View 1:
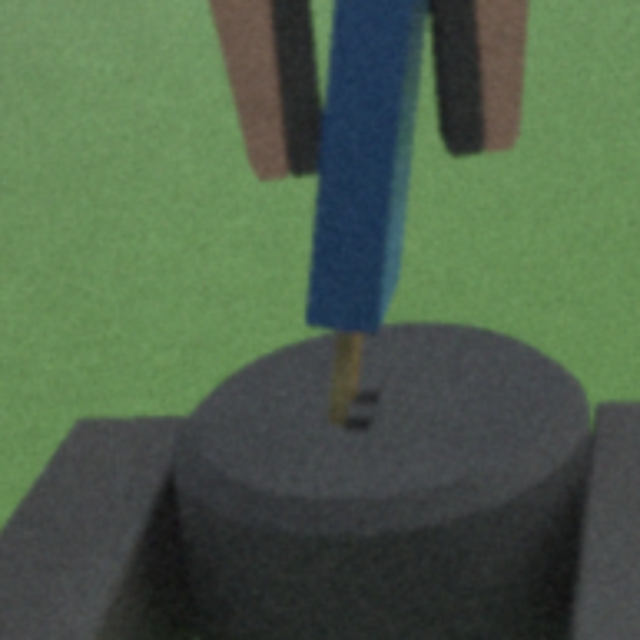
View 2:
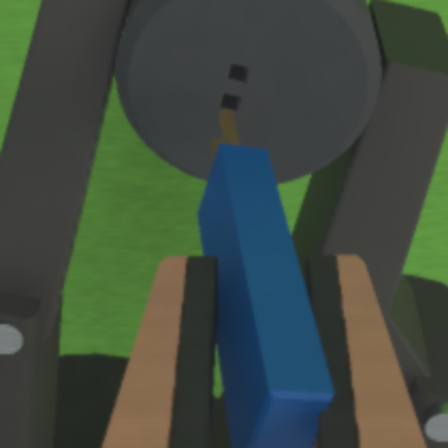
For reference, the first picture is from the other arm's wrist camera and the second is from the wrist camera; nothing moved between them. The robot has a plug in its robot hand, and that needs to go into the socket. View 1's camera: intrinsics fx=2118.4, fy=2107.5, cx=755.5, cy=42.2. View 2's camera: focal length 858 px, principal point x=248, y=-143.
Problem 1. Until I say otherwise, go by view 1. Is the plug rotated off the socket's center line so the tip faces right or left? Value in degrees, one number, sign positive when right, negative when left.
-9.8
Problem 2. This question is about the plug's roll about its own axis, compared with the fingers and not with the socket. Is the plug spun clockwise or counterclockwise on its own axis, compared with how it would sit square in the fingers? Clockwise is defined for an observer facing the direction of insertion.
Clockwise
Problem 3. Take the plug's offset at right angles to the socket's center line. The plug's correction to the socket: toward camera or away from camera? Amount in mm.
Away from camera, 3.3 mm.
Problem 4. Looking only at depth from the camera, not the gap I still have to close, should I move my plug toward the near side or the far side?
Toward the far side.
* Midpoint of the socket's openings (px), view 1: x=360, y=409
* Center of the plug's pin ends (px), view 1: x=342, y=408
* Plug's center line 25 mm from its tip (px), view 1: x=378, y=43
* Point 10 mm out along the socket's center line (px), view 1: x=347, y=271
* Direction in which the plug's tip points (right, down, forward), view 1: [-0.15, 0.94, 0.31]
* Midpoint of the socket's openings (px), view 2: x=233, y=88
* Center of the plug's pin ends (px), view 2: x=220, y=128
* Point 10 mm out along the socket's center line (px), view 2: x=231, y=152
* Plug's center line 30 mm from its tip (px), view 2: x=279, y=412
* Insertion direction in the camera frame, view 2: [0.01, -0.31, 0.95]
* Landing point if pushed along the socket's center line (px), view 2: x=221, y=116
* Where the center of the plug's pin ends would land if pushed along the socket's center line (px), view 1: x=345, y=435
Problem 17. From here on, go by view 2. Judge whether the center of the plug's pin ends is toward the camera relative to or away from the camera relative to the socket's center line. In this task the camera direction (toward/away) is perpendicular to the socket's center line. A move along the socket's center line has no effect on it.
Away
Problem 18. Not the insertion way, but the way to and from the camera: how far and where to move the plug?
3.3 mm closer to the camera
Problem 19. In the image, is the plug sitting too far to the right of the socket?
No
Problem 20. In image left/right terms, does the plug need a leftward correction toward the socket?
No
